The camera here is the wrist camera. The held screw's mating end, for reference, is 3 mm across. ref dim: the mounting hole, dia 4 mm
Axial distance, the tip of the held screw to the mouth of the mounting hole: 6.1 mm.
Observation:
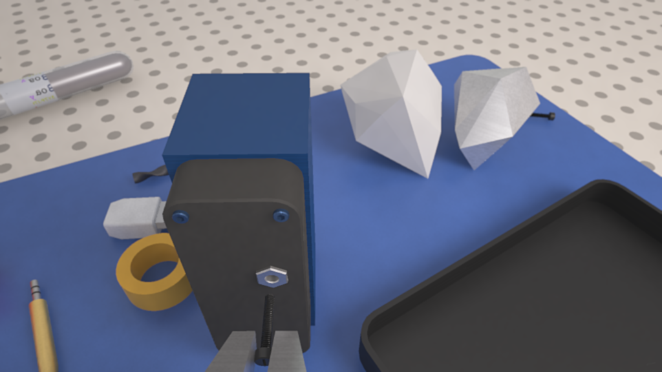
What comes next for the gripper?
It's lined up and straight, so push it straight in.
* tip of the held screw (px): [270, 296]
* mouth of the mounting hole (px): [271, 279]
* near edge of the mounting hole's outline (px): [272, 275]
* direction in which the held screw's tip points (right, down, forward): [-0.02, -0.71, 0.70]
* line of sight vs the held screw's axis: 60 degrees
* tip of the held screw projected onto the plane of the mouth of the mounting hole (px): [271, 278]
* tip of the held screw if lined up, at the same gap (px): [270, 296]
